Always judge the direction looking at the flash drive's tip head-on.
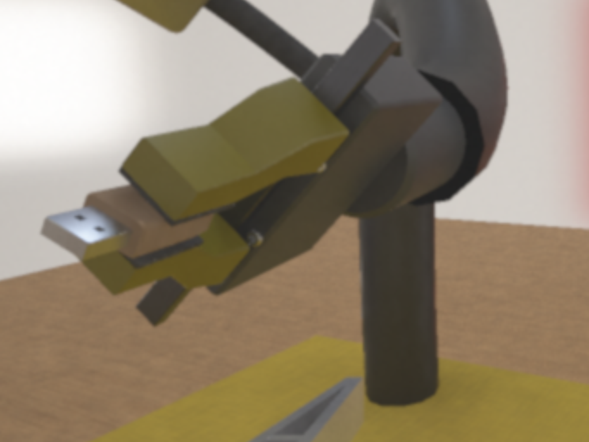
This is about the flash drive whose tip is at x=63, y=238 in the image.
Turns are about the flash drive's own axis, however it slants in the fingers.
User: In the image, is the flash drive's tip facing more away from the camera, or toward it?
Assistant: Toward
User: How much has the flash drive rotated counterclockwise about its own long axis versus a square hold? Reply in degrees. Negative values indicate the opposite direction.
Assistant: 17
